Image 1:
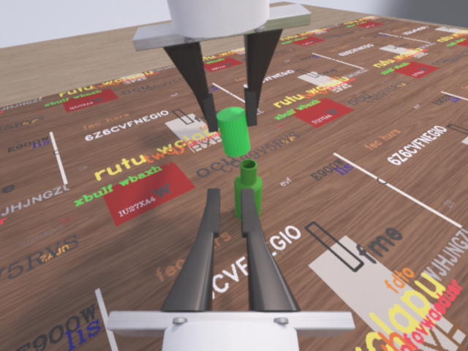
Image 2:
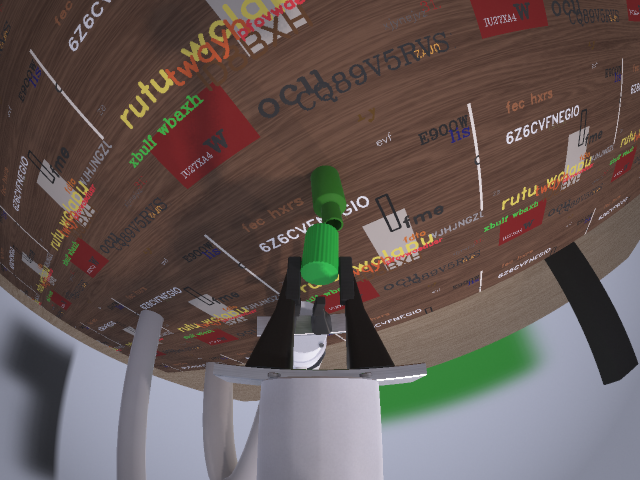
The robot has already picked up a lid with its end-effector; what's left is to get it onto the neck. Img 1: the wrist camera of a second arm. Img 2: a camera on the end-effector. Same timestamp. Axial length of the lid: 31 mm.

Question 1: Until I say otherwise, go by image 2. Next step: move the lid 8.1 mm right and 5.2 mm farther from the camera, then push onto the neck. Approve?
Not yet. Swing the lid's rear end 7° right and 3° farther from the camera, pivoting on its leading end. Then make that move, and push it straight on.
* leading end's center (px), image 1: (237, 148)
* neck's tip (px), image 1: (248, 164)
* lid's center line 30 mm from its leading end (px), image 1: (230, 114)
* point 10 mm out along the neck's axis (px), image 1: (248, 154)
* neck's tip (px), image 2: (333, 225)
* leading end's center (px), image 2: (322, 235)
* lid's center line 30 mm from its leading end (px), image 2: (319, 273)
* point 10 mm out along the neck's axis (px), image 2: (334, 236)
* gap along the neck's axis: 13.2 mm
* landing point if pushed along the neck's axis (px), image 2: (320, 221)
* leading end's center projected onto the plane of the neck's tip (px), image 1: (237, 161)
